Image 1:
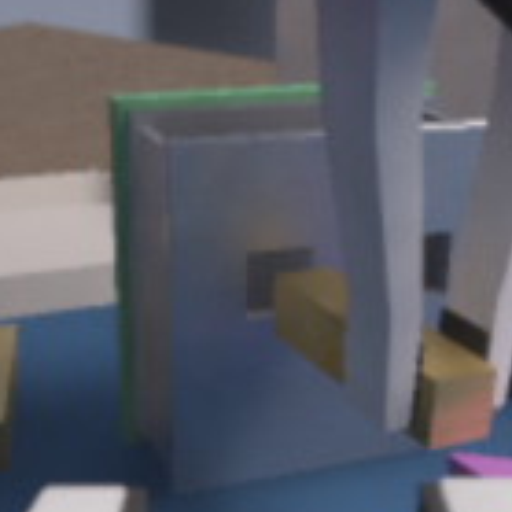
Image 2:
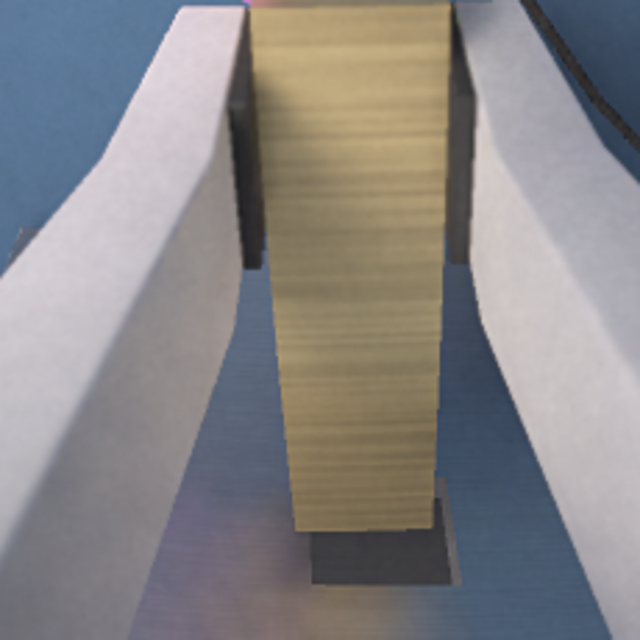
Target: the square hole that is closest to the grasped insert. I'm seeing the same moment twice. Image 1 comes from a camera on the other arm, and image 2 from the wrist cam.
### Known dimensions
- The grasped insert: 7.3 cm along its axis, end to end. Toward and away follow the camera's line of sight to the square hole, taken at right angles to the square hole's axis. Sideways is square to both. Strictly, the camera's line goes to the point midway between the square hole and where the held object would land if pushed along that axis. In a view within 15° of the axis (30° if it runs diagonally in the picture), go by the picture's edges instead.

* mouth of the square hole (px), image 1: (279, 283)
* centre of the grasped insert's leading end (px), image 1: (301, 300)
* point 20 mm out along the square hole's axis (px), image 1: (308, 309)
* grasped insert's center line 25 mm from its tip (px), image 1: (350, 333)
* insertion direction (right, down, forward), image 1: [-0.40, -0.44, 0.80]
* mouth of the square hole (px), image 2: (382, 528)
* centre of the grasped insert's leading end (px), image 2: (362, 480)
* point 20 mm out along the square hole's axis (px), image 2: (401, 436)
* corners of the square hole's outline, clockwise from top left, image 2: (309, 473), (446, 476), (462, 585), (311, 584)
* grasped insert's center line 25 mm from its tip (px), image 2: (358, 349)
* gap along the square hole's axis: 7.4 mm
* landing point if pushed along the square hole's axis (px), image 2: (356, 512)
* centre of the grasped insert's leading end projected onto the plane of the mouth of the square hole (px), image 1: (290, 291)

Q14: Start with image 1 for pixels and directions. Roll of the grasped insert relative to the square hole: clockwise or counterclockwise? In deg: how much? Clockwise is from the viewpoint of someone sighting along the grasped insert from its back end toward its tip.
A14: 1° clockwise

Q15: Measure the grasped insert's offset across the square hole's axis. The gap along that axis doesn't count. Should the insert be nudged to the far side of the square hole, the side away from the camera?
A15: No

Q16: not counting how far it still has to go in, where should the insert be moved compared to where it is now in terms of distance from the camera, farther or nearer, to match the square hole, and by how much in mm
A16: nearer, 4.4 mm

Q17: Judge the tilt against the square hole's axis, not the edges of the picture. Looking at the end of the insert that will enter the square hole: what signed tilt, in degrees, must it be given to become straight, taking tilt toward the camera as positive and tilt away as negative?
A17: -5°

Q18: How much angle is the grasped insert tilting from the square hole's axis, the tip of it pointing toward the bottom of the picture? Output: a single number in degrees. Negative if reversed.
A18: 5

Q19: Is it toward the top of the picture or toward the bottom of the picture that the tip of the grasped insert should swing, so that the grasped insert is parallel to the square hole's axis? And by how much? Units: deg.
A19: 5° up
